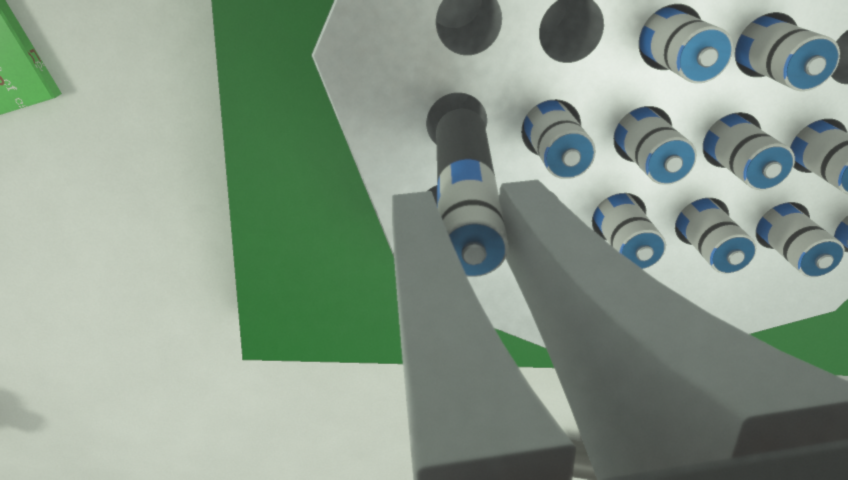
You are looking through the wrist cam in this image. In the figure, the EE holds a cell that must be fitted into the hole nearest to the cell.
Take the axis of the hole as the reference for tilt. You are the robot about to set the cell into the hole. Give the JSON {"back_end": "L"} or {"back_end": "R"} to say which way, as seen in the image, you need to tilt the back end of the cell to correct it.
{"back_end": "R"}

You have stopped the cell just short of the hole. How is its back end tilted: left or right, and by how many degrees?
Left, 5°

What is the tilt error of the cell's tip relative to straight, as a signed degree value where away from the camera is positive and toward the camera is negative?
-2°
